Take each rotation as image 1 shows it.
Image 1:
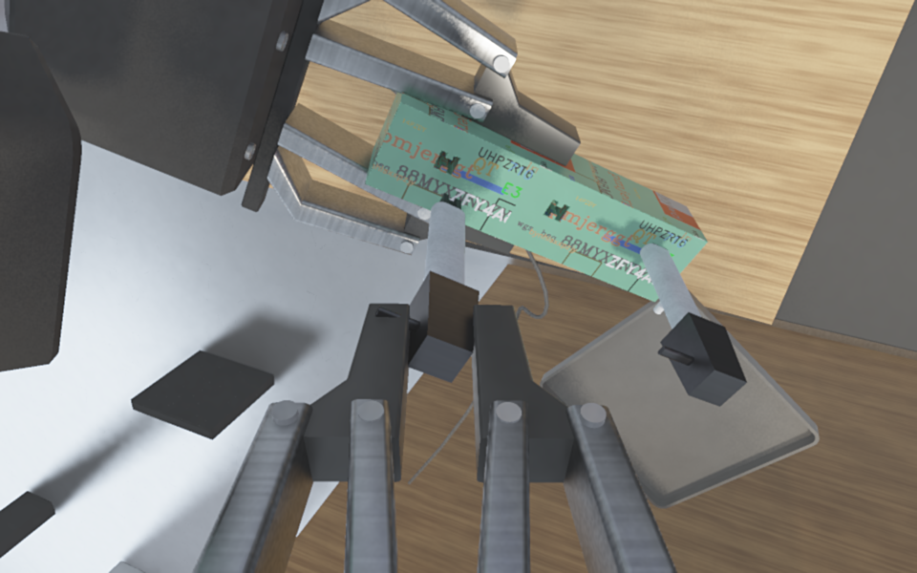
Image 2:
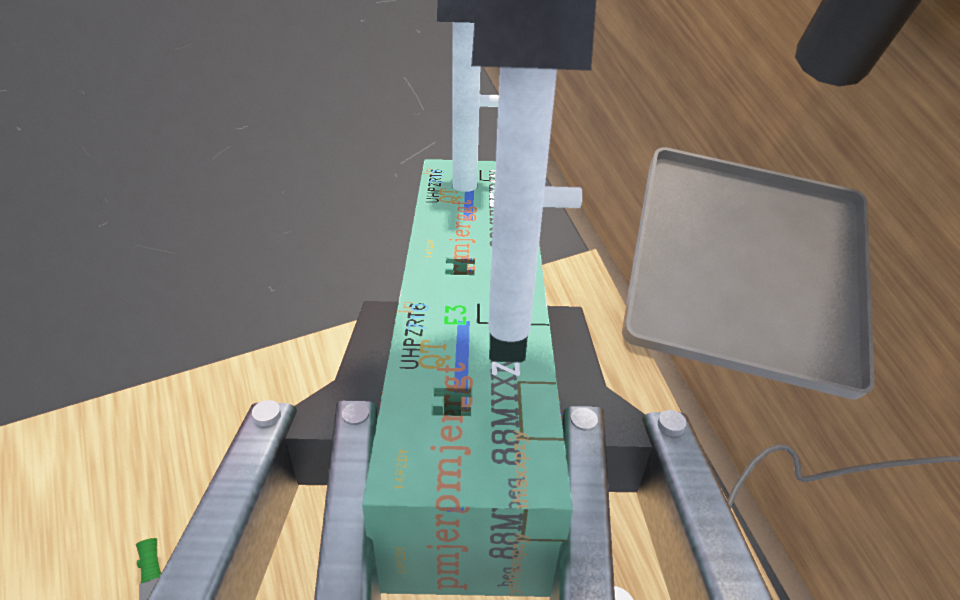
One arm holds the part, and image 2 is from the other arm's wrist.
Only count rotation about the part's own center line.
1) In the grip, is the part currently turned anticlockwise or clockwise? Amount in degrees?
Clockwise, 25°
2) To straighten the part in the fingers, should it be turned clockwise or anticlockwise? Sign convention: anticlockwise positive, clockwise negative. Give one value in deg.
25
